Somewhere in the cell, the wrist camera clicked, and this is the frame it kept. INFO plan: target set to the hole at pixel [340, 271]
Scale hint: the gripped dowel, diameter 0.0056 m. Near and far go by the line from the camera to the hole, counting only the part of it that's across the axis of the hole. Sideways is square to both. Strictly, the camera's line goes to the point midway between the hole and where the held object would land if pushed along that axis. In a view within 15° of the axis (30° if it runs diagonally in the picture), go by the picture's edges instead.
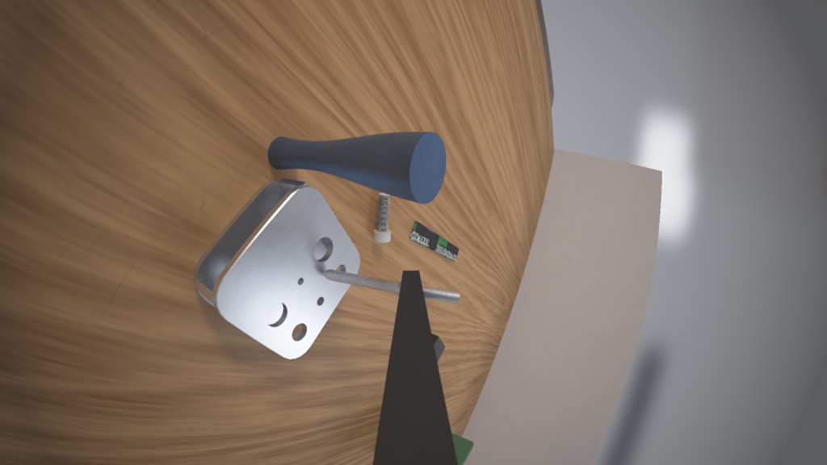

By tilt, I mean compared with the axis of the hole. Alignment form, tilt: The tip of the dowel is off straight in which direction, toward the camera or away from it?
The tip is off straight by 19° toward the camera.
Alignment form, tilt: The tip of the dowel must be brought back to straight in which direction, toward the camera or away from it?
The tip must be brought back 19° away from the camera.
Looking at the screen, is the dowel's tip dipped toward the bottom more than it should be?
Yes
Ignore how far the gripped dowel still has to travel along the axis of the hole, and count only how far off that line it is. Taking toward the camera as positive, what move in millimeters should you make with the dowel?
-13 mm
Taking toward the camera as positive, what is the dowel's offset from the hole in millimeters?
13 mm
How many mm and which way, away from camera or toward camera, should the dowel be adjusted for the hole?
13 mm away from the camera.
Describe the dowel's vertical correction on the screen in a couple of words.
Move it up
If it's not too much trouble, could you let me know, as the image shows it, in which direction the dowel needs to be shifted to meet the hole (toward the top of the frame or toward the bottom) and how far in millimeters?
Toward the top of the frame, 4 mm
